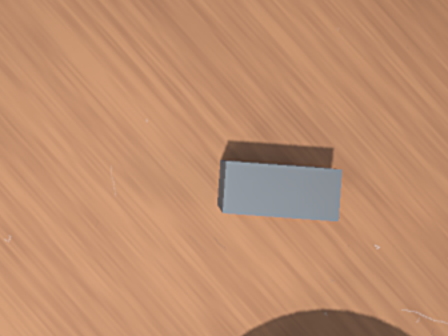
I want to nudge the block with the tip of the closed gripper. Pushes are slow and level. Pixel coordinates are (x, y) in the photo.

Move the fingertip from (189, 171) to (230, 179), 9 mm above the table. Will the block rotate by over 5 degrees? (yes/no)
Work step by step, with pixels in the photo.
In the photo, it goes mostly right.
The center of mass is at (275, 188).
The push's line passes through the center of mass.
Pushing right, through the center of mass, slides it with almost no turn.
Answer: no
